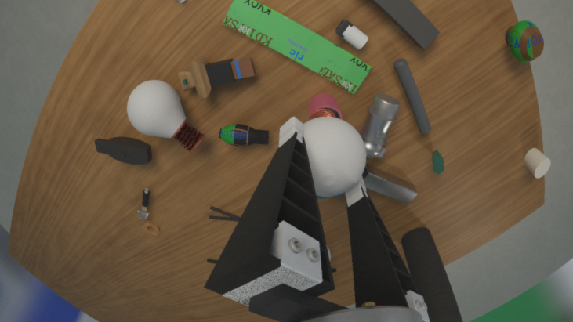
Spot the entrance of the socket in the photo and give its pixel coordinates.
(326, 121)
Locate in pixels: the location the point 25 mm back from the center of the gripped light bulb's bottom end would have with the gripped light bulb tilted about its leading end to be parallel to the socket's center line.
(325, 135)
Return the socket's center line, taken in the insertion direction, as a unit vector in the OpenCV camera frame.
[0.03, -0.51, 0.86]
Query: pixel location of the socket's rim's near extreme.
(323, 108)
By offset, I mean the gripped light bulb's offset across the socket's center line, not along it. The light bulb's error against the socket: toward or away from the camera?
Toward
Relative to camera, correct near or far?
Far
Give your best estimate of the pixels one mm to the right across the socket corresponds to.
1.1
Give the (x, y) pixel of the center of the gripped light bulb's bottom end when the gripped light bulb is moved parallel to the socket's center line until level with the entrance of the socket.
(322, 117)
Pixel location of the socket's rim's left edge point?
(311, 123)
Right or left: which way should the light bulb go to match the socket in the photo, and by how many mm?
Right, 2.8 mm
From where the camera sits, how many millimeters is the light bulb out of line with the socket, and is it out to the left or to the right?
2.8 mm, to the left
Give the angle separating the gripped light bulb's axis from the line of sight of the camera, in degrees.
25.0
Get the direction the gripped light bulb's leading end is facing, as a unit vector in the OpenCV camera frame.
[0.07, -0.48, 0.87]
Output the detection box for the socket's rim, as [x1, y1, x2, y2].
[311, 107, 340, 134]
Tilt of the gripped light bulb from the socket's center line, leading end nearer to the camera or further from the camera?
Further
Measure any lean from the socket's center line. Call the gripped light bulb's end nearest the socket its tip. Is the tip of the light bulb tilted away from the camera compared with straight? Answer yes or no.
yes
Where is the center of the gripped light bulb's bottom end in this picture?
(322, 121)
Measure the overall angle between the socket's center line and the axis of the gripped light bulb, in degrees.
2.8
